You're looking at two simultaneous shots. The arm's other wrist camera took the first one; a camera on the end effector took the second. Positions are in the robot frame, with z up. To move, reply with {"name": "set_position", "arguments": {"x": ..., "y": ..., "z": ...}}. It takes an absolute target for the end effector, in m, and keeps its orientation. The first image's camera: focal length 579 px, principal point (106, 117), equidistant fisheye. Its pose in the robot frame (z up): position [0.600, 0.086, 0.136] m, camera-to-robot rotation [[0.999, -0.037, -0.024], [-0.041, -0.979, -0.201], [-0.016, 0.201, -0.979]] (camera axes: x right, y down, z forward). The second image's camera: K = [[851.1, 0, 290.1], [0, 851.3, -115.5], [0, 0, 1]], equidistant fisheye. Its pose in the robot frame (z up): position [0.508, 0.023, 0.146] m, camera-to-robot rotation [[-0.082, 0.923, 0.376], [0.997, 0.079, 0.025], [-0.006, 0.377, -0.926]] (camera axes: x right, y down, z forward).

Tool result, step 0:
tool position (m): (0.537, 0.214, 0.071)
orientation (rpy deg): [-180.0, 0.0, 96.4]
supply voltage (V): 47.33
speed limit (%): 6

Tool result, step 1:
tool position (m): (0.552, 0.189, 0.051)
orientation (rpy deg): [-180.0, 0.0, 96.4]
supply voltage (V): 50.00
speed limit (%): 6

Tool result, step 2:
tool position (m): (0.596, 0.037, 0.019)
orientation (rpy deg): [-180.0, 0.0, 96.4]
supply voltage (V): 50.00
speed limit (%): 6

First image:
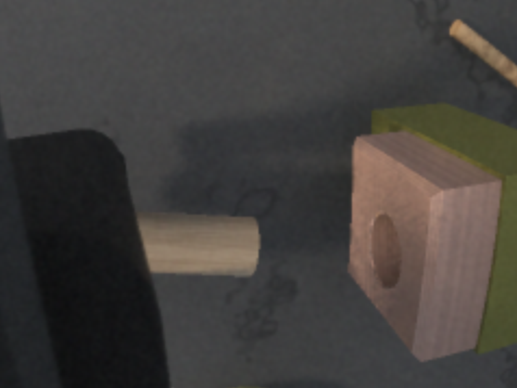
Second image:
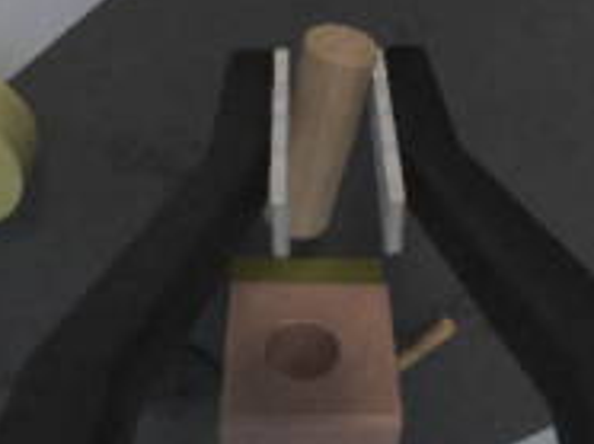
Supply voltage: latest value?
50.00 V
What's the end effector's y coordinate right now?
0.037
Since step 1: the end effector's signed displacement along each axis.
(0.044, -0.152, -0.032)
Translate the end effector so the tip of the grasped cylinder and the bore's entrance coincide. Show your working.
Now at (0.596, 0.037, 0.019)
Move by (0.024, 0.003, 0.015)
x: 0.596 + 0.024 = 0.620
y: 0.037 + 0.003 = 0.040
z: 0.019 + 0.015 = 0.034
So: {"name": "set_position", "arguments": {"x": 0.620, "y": 0.040, "z": 0.034}}
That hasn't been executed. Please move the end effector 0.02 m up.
{"name": "set_position", "arguments": {"x": 0.596, "y": 0.037, "z": 0.039}}
